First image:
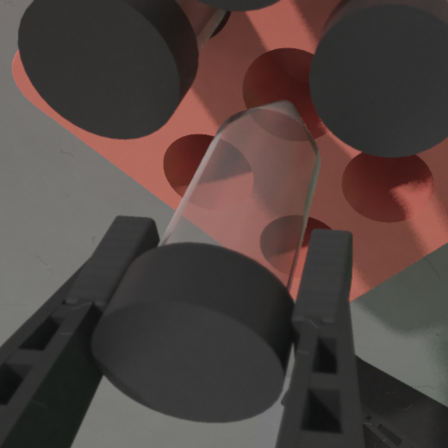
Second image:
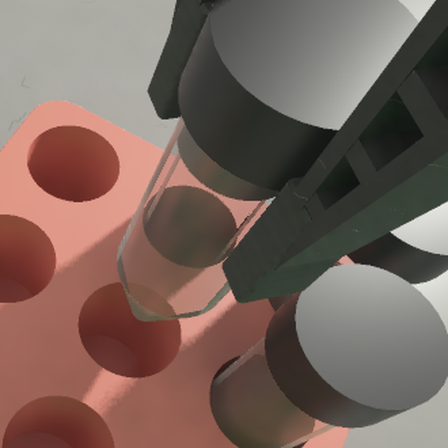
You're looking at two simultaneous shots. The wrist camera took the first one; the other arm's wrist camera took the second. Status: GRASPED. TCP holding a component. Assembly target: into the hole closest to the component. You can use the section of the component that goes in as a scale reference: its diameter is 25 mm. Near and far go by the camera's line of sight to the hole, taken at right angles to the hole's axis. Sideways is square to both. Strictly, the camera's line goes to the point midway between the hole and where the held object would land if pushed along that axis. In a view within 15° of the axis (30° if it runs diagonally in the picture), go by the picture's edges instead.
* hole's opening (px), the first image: x=292, y=97
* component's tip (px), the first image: x=284, y=110
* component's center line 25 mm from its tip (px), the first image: x=264, y=163
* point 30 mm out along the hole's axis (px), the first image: x=271, y=157
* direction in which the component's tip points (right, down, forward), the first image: [0.09, -0.65, 0.75]
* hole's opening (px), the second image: x=130, y=328
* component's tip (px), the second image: x=144, y=310
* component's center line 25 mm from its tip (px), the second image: x=176, y=260
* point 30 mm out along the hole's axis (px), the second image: x=165, y=274
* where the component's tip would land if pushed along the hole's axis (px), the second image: x=133, y=325
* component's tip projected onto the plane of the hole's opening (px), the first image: x=290, y=93
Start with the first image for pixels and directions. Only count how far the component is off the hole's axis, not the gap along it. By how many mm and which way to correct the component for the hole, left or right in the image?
1 mm right
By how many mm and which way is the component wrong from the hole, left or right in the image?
1 mm left
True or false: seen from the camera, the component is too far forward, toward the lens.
True
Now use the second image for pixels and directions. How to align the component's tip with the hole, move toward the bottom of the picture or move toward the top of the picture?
down
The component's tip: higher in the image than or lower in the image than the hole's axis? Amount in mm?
1 mm higher
